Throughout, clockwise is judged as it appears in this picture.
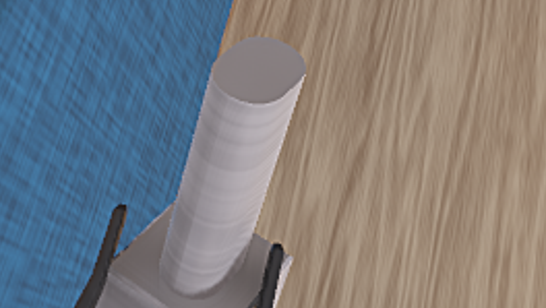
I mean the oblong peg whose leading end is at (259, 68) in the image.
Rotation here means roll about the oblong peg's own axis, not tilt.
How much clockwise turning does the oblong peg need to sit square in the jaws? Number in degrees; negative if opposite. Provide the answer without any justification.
-24
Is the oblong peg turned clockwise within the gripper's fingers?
Yes
